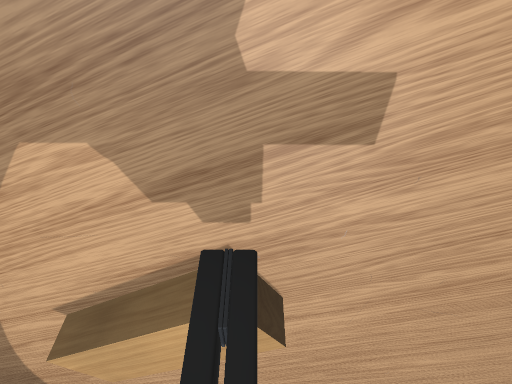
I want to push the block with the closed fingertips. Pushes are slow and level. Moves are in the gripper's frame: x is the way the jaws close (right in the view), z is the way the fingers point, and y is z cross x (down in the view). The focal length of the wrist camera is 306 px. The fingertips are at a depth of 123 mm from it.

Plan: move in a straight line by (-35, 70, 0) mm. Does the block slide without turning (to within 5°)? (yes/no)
no

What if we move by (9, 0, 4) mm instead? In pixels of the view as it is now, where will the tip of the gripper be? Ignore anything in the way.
(251, 252)

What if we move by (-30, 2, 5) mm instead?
(159, 251)
